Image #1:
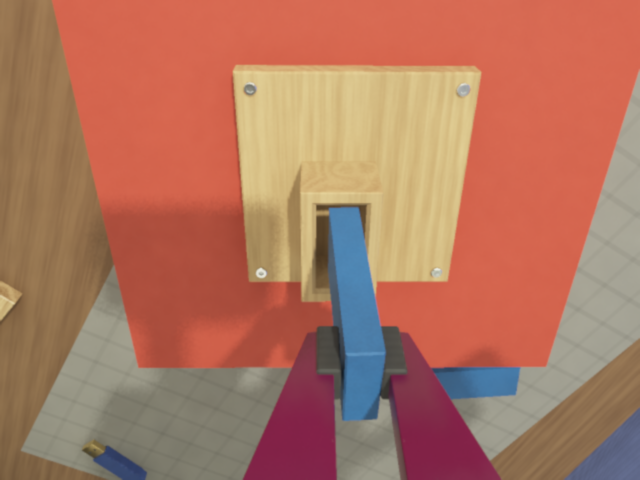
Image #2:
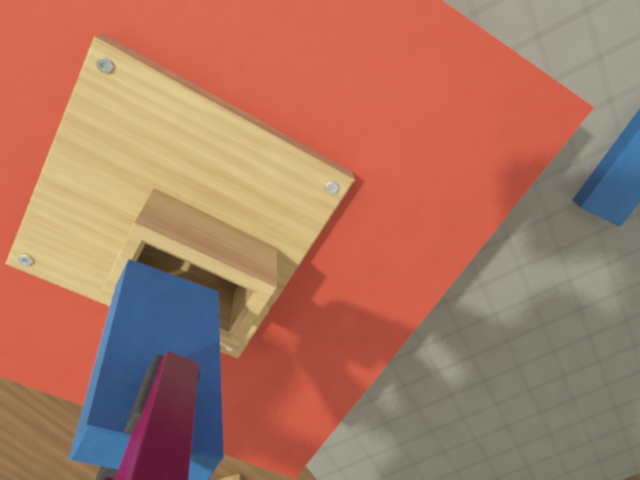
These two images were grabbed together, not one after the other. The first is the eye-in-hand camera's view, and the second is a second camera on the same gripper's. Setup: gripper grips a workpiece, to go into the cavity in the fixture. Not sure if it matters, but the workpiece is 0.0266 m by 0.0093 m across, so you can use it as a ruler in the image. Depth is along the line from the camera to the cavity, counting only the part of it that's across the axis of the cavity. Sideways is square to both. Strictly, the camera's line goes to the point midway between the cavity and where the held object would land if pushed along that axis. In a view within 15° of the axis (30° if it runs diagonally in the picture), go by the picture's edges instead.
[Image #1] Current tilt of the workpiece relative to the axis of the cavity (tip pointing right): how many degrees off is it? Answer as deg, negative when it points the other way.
-2

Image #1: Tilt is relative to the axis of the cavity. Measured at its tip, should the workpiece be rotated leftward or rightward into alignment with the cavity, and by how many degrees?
Rightward, 2°

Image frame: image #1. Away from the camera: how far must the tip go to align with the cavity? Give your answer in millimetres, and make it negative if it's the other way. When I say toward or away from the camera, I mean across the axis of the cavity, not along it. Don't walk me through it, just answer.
+5.9

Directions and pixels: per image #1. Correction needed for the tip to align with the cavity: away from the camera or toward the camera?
Away

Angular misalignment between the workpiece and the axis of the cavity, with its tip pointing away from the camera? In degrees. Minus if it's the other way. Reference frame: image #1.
-7

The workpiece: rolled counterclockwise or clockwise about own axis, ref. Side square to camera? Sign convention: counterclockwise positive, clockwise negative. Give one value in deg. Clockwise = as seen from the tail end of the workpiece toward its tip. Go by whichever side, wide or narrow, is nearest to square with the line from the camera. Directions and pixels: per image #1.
-8

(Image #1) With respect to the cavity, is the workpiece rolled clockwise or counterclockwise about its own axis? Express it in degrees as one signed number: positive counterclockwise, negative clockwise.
0
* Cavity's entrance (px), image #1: [340, 250]
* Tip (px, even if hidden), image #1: [342, 239]
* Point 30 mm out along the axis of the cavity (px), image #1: [344, 306]
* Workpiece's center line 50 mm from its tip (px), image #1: [358, 359]
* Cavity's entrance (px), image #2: [188, 292]
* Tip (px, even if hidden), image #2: [168, 287]
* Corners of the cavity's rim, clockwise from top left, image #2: [144, 245], [253, 294], [228, 334], [121, 289]
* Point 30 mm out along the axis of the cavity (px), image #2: [169, 359]
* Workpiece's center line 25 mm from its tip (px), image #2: [161, 343]
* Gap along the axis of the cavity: 2.6 mm
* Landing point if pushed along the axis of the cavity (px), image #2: [170, 282]
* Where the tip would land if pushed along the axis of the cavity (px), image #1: [342, 235]
